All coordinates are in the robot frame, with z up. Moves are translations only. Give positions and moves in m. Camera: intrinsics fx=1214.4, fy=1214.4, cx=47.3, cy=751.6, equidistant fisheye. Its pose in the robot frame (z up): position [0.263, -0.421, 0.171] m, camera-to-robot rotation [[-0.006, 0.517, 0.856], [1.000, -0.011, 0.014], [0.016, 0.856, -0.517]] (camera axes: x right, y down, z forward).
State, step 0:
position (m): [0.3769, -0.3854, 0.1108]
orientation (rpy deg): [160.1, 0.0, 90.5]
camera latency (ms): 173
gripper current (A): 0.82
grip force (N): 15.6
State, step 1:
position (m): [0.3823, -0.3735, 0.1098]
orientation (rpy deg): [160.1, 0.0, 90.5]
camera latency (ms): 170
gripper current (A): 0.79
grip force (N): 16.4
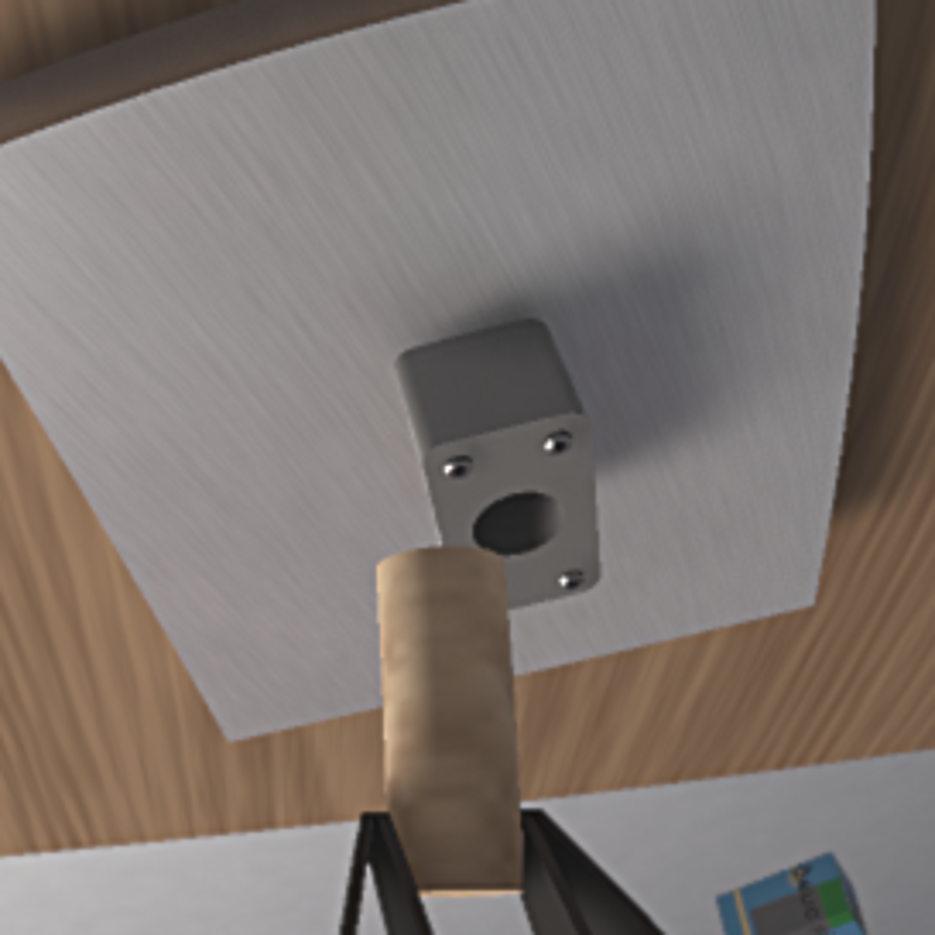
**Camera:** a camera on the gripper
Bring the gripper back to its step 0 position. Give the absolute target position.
[0.3769, -0.3854, 0.1108]

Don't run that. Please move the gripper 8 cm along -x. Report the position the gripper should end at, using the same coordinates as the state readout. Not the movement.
[0.3023, -0.3735, 0.1098]

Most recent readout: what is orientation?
[160.1, 0.0, 90.5]
